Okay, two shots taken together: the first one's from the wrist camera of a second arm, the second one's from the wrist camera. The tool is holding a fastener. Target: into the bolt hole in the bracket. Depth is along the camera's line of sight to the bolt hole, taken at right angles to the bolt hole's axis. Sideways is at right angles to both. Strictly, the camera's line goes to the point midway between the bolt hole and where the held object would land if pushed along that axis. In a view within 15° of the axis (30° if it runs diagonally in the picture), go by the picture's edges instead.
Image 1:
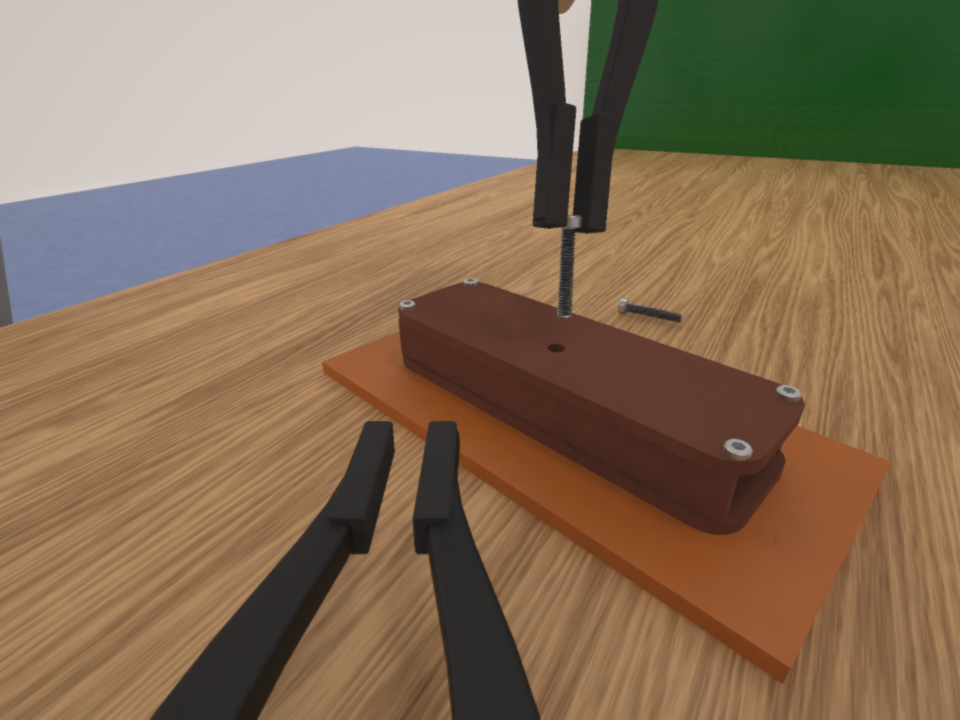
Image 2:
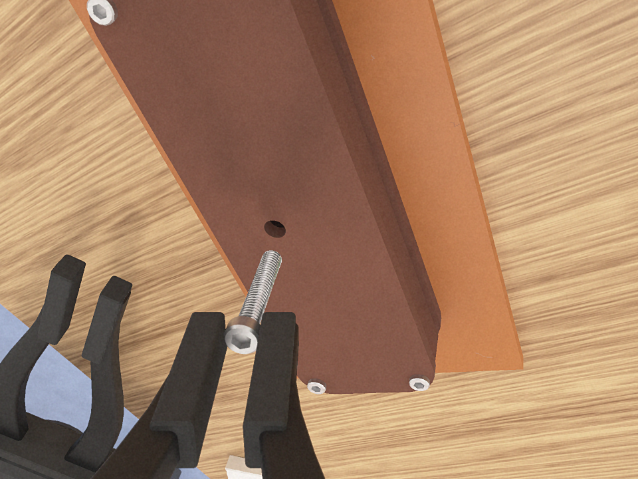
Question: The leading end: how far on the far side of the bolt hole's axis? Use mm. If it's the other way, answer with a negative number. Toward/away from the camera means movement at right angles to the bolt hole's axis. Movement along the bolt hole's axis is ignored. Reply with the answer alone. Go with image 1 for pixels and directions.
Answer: 1.7
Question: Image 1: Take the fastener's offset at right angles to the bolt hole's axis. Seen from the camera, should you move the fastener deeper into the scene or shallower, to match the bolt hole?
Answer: Shallower
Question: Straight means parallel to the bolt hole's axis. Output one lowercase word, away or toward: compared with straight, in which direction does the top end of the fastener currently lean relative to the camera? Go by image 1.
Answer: away
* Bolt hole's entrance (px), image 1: (556, 348)
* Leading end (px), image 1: (564, 316)
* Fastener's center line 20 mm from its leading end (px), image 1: (567, 253)
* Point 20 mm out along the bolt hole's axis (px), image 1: (559, 291)
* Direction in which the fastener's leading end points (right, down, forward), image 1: [0.00, 0.96, 0.30]
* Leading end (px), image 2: (272, 258)
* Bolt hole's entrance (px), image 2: (274, 229)
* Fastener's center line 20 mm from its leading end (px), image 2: (254, 307)
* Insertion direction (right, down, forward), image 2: [0.23, -0.65, 0.73]
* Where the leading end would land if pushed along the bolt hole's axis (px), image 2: (284, 229)
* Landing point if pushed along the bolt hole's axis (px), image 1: (562, 346)
